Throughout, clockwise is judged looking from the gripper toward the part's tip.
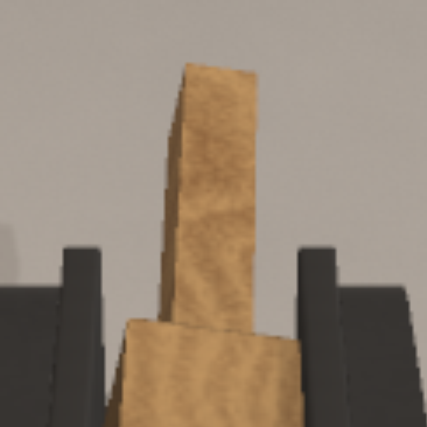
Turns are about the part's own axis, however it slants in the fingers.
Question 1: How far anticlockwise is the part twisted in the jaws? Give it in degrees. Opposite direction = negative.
-10
